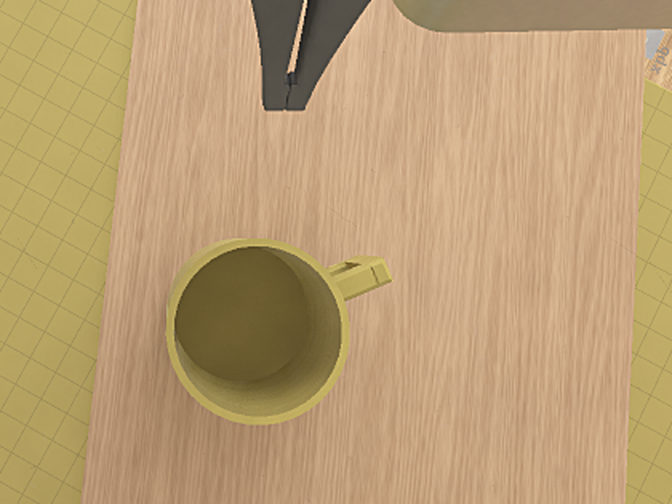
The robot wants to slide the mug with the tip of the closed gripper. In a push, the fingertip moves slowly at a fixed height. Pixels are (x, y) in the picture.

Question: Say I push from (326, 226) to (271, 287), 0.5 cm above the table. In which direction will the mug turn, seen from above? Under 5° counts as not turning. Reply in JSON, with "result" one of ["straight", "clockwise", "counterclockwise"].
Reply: {"result": "straight"}
